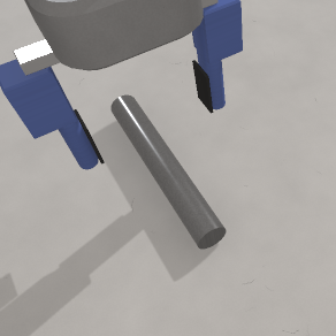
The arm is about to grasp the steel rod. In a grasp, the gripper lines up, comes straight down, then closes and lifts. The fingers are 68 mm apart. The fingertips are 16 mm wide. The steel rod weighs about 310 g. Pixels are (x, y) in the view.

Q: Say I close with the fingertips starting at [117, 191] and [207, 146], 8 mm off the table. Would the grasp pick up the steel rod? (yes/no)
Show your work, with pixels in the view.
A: Way in: clear.
The fingers overlap it by 12 mm from their tips.
Width at the pads: 19 mm
Once gripped, the pads press on it head-on.
Weight: about 310 g
Center of mass: [163, 165], 1 mm horizontally from the middle of where it's gripped
The pads can hold that.
Answer: yes
